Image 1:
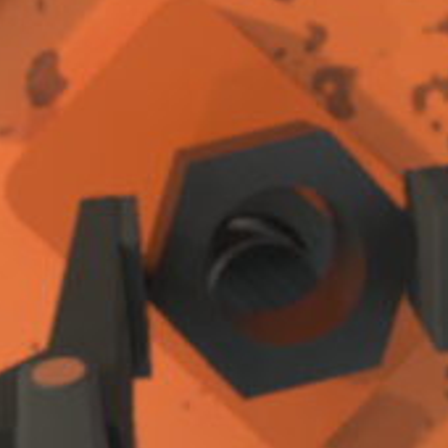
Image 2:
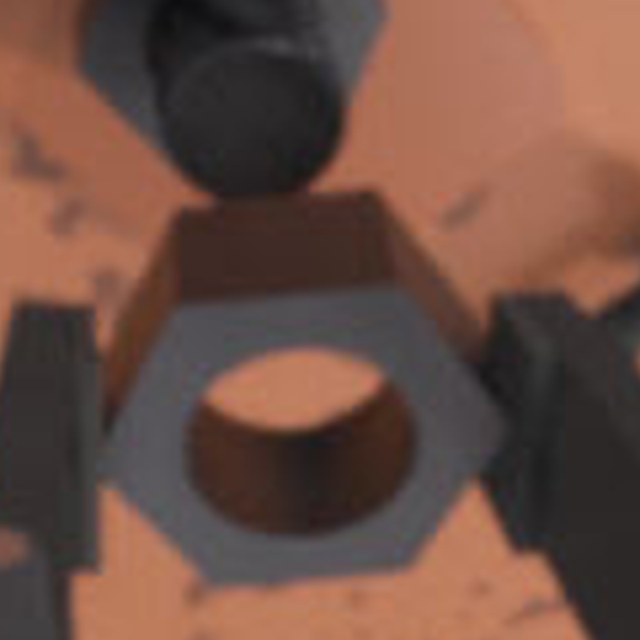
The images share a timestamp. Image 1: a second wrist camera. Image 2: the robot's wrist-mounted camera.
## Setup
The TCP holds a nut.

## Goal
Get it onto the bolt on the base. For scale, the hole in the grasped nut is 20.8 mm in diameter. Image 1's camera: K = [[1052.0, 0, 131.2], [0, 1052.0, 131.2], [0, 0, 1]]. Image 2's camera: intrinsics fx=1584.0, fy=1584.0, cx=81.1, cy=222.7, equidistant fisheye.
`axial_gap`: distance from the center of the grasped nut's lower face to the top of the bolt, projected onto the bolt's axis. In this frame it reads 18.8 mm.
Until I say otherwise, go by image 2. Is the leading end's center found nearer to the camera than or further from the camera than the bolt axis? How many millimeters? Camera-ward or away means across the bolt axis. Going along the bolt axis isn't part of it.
13.1 mm further

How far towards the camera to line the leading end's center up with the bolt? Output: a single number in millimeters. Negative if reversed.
+13.1

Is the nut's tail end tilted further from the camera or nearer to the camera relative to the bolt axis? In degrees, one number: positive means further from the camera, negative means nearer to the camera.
-1

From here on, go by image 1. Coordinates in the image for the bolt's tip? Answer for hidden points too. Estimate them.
(266, 297)

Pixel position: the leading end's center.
(262, 241)

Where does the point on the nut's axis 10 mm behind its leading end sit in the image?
(275, 255)

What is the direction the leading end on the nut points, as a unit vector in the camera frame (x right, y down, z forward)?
[-0.05, -0.08, 1.00]

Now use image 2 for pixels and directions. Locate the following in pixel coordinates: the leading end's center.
(289, 340)

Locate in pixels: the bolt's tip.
(256, 129)

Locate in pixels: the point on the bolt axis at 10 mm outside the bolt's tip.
(267, 176)

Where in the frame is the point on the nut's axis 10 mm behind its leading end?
(296, 402)

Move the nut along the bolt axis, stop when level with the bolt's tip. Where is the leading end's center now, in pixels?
(267, 239)

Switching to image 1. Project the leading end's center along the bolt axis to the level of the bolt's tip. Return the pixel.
(249, 219)
